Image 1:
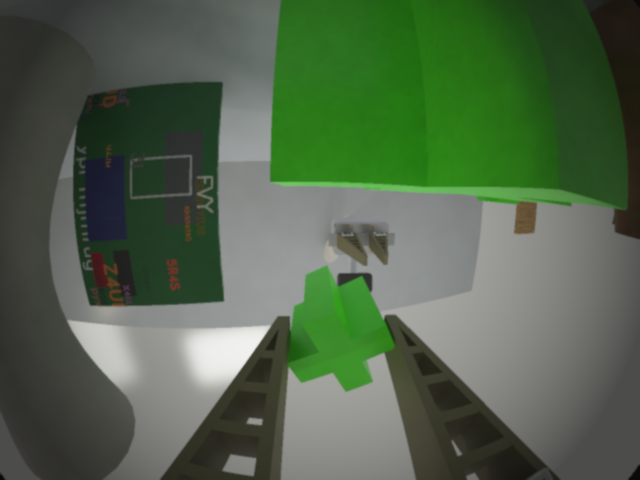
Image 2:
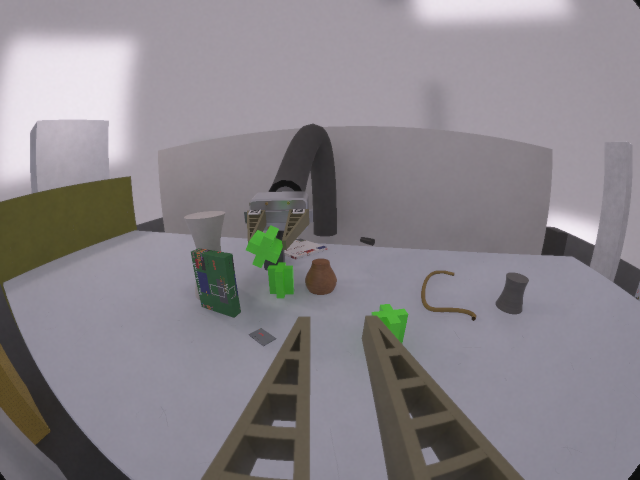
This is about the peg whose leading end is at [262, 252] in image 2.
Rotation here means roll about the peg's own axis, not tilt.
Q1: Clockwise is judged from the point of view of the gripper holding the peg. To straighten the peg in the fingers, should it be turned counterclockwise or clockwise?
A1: clockwise
